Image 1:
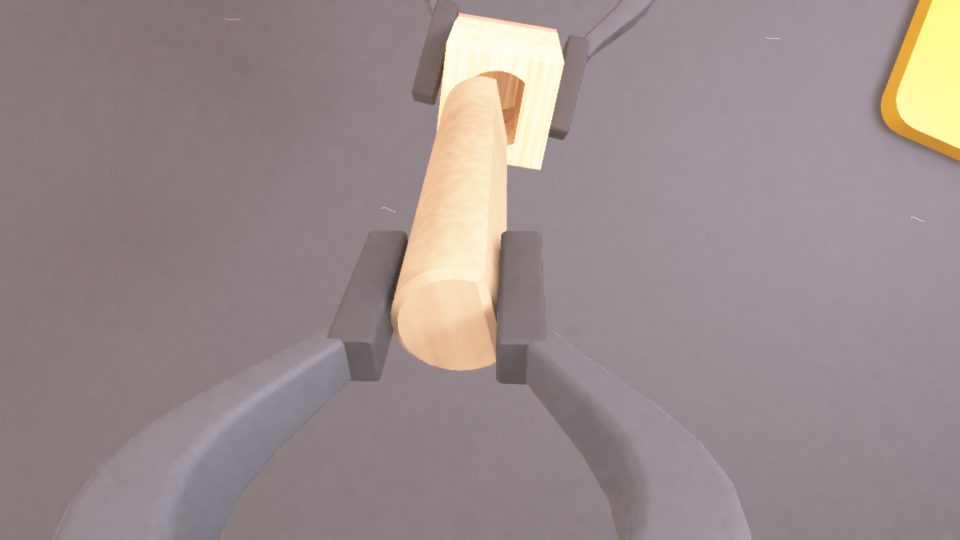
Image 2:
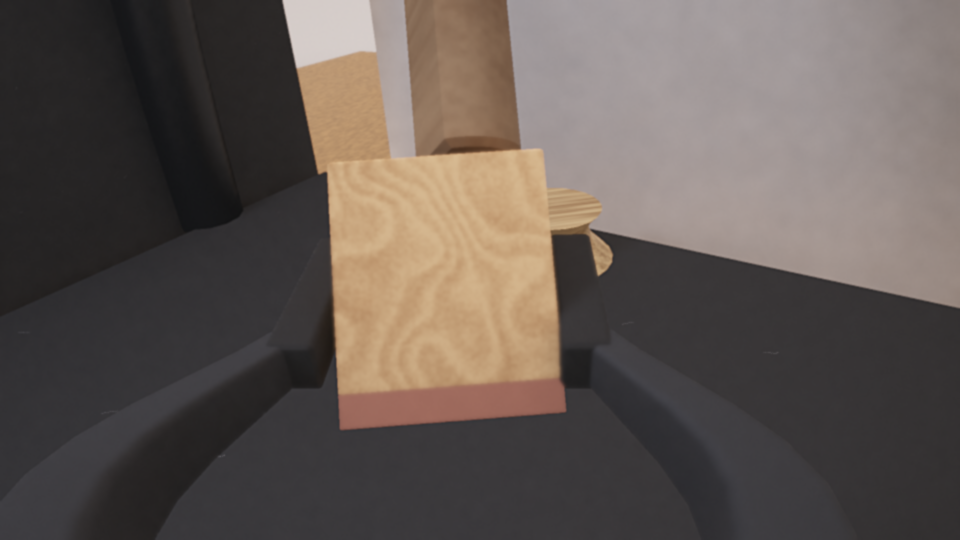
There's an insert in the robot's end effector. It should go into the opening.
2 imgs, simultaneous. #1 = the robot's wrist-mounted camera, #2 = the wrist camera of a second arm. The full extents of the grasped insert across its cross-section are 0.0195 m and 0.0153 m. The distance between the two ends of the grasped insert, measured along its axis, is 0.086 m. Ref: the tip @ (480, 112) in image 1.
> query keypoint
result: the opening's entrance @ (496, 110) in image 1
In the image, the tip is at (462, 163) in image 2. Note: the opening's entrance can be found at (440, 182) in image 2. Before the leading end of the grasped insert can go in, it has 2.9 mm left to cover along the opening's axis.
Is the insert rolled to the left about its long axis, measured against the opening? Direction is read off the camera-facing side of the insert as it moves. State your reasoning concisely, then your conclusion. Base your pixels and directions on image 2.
Across its tip, its midline runs from (424, 162) to (498, 164)
Matched to the opening, that would run from (423, 166) to (501, 160)
So it's rolled about 20° to the right
=> No
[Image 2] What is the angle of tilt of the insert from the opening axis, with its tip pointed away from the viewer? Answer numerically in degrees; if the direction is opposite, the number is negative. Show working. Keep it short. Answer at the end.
Tip at (462, 163)
20 mm back along its center line: (452, 48)
If it were straight, that would be at (454, 47)
The difference has a component of 0.6 px away from the viewer
At about 2.84 px/mm, that's 0.6 / 2.84 = 0.2 mm
Its tail end leans asin(0.2 / 20) = 1° that way, so its tip points toward the viewer
=> -1
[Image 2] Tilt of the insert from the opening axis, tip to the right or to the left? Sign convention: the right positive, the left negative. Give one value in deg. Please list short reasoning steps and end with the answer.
Tip at (462, 163)
20 mm back along its center line: (452, 48)
If it were straight, that would be at (454, 47)
The difference has a component of 1.4 px to the left
At about 5.97 px/mm, that's 1.4 / 5.97 = 0.2 mm
Its tail end leans asin(0.2 / 20) = 1° that way, so its tip points to the right
=> 1
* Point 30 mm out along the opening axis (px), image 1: (492, 156)
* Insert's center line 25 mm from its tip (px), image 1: (476, 152)
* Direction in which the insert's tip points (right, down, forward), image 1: [0.04, -0.57, 0.82]
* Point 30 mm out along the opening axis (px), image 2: (428, 8)
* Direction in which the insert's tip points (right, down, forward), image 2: [0.09, 0.99, -0.12]
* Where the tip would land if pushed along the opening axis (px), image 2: (464, 180)
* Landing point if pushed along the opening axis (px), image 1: (481, 108)
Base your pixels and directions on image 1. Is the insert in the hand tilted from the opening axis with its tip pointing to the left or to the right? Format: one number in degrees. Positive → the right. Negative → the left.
-1
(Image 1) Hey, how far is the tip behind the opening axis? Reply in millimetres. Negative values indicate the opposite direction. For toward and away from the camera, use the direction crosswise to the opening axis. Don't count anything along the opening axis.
0.0
